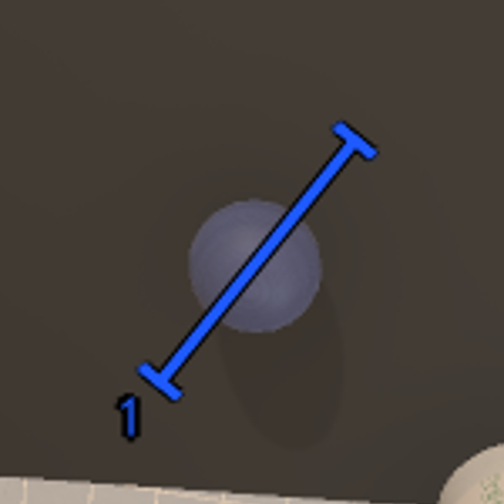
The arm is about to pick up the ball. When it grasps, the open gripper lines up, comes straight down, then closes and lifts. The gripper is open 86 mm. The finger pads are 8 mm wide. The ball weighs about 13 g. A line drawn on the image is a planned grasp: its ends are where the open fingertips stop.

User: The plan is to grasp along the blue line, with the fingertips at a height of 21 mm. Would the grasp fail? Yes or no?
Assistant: No
